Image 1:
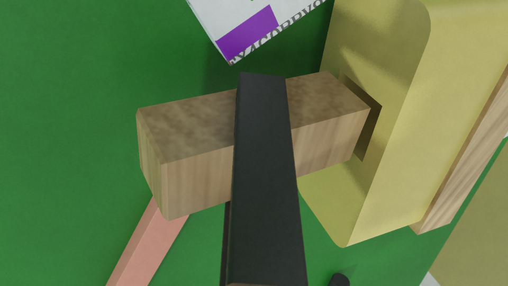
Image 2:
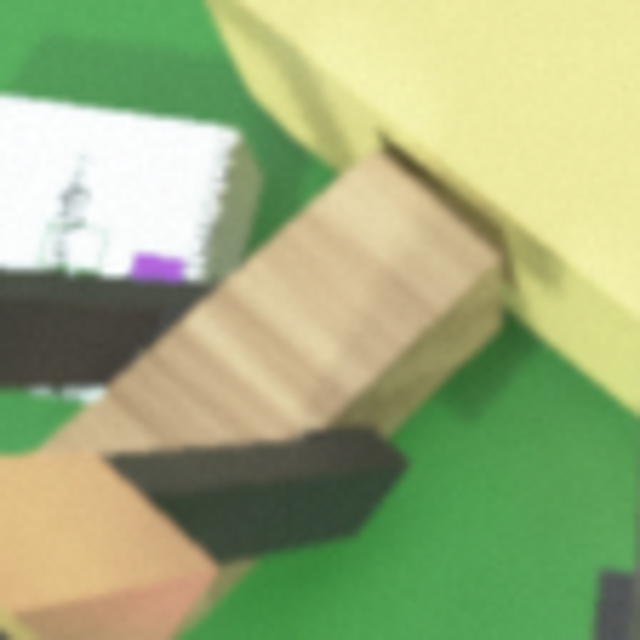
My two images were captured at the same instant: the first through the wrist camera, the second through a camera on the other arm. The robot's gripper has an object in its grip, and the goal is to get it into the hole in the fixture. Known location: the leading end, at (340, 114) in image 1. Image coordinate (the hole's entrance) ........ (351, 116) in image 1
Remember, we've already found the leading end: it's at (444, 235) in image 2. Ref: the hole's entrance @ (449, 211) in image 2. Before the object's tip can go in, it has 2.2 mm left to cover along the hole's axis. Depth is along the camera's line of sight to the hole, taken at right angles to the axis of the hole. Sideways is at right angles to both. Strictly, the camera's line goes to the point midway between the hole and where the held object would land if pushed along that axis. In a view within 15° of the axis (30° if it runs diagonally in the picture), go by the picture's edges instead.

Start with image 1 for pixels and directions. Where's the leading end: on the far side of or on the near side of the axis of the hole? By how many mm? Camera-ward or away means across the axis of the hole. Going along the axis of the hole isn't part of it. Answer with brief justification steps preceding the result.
Image 1: leading end at (340, 114), hole at (351, 116)
Image 2: leading end at (444, 235), hole at (449, 211)
Let g be the gap along the axis, d the offset away from image 1's camera, and s the offset downward in image 1
s ≈ -1.2 mm
In image 1 it looks 3.3 mm out along the axis: 0.81 g + 0.59 d = 3.3
In image 2 it looks 1.7 mm across the axis (right is positive): 0.89 d + 0.45 s = 1.7
Solving: g = 2.2 mm, d = 2.5 mm
Answer: far side, 2.5 mm

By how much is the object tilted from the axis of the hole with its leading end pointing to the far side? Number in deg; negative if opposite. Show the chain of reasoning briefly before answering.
If it were straight, the object would be seen about 55° from end-on
It's seen about 51° from end-on
Its back end leans 55 - 51 = 4° to the near side, so its leading end points to the far side
Answer: 4

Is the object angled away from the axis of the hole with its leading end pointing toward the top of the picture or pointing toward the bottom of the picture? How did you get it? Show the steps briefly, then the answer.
Leading end at (340, 114)
50 mm back along its center line: (206, 151)
If it were straight, that would be at (200, 142)
The difference has a component of 9.6 px toward the bottom of the picture
At about 3.46 px/mm, that's 9.6 / 3.46 = 2.8 mm
Its back end leans asin(2.8 / 50) = 3° that way, so its leading end points toward the top of the picture
Answer: up
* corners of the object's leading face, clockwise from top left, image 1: (330, 74), (370, 108), (350, 154), (317, 120)
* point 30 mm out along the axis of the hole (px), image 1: (271, 132)
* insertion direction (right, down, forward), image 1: [0.91, -0.19, 0.37]
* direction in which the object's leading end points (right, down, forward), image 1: [0.87, -0.24, 0.44]
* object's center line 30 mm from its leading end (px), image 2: (281, 387)
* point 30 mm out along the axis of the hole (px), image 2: (291, 375)
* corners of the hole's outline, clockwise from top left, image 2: (372, 122), (503, 227), (521, 295), (400, 198)
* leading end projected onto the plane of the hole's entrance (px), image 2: (456, 223)
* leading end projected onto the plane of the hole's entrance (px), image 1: (346, 113)
